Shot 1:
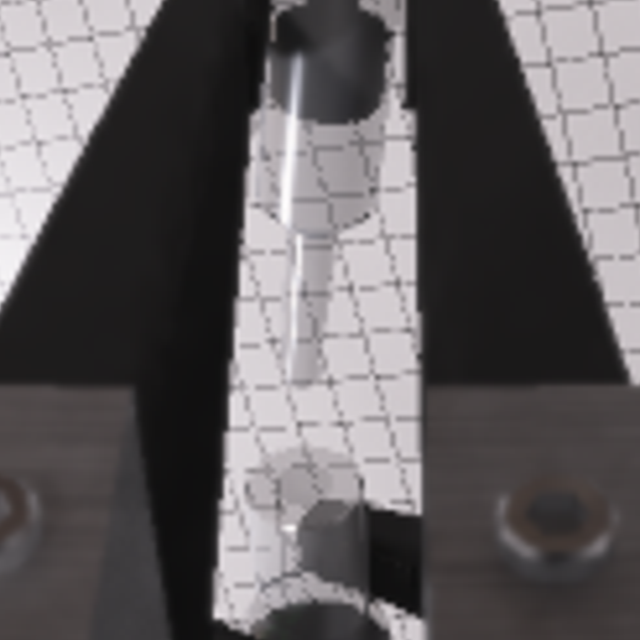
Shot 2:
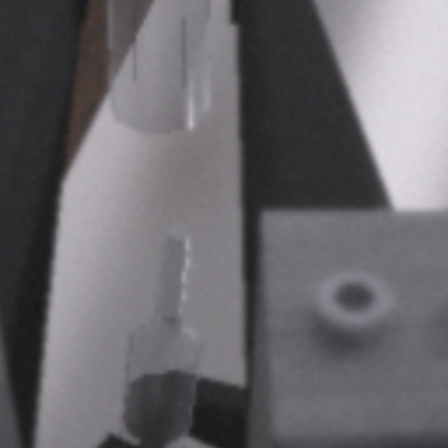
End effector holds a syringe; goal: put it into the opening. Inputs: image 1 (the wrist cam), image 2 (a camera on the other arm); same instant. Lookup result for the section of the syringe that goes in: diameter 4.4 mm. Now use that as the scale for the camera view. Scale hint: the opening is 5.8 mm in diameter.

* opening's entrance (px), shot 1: (304, 485)
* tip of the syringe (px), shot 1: (299, 376)
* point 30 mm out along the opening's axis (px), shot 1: (290, 249)
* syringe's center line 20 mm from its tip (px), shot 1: (315, 196)
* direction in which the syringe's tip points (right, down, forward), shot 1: [-0.10, 0.88, 0.47]
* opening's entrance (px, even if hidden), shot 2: (159, 108)
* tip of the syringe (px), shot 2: (179, 231)
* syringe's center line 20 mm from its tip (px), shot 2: (165, 344)
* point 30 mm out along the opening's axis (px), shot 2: (159, 287)
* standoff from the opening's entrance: 17.9 mm
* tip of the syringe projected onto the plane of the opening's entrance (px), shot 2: (181, 118)
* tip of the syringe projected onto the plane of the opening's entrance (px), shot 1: (307, 510)

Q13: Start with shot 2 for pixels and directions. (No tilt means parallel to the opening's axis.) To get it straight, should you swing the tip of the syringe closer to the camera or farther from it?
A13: closer

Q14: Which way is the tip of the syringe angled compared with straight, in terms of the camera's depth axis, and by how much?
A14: Away from the camera, 4°

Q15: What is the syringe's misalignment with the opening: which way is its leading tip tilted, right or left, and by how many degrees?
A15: Right, 5 degrees

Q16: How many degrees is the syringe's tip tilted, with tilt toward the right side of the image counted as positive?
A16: 5°

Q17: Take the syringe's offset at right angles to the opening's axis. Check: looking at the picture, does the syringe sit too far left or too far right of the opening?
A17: Too far right

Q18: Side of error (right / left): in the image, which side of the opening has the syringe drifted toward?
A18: Right

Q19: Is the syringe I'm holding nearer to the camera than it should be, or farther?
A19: It's nearer than it should be.

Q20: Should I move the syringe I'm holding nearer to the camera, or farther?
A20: I should move it farther.
